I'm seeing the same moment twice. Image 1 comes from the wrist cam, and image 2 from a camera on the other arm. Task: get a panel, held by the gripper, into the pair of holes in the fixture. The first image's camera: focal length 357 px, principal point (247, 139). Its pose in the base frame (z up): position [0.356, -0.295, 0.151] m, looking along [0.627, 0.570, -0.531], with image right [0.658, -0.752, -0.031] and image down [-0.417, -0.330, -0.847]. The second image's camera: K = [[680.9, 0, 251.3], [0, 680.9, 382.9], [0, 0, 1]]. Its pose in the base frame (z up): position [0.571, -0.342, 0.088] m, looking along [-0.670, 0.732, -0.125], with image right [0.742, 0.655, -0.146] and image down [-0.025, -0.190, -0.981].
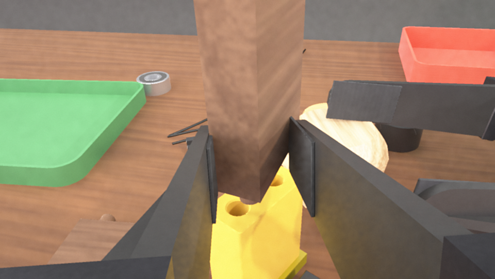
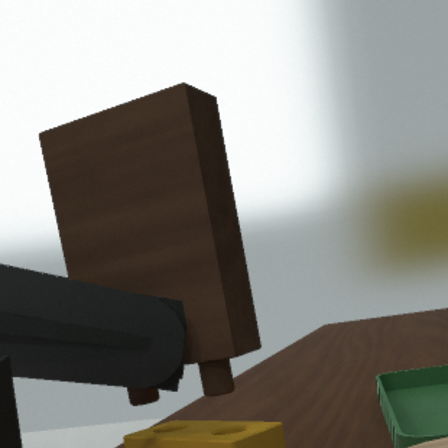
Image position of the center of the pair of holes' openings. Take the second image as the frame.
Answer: (199, 429)
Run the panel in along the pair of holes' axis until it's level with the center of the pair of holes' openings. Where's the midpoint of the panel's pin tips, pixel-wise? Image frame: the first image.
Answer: (261, 197)
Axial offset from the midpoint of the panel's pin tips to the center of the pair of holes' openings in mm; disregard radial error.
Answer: 9.0 mm
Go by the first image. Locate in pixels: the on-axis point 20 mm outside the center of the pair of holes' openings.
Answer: (255, 151)
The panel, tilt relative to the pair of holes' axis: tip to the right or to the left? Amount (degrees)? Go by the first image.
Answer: 0 deg
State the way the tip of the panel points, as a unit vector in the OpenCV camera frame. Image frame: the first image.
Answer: [0.04, 0.83, 0.56]
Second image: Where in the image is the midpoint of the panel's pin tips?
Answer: (181, 398)
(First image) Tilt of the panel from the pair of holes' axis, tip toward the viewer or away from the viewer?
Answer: Away
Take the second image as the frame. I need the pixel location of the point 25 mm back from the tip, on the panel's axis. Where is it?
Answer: (162, 302)
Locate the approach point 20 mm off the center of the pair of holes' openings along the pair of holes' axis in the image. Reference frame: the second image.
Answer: (187, 354)
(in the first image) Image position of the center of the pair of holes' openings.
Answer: (256, 192)
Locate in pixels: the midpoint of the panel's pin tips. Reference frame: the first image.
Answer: (261, 179)
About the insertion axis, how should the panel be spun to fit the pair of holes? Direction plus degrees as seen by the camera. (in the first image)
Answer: CW 18°
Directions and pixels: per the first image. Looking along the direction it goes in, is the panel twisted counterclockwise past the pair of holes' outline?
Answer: Yes.
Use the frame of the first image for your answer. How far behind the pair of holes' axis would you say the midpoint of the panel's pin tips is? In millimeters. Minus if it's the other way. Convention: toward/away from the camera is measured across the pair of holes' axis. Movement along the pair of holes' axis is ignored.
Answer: -3.0
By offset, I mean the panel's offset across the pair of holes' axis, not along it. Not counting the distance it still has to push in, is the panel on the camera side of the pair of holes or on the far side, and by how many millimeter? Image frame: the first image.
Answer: On the camera side, 3.0 mm.
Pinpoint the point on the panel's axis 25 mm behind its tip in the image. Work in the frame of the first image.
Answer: (260, 124)
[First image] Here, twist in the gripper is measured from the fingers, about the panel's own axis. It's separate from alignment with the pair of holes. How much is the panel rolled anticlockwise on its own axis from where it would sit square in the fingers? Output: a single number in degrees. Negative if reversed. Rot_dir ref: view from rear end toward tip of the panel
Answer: -27
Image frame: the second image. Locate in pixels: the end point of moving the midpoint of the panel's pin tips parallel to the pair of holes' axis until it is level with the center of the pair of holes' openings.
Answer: (187, 432)
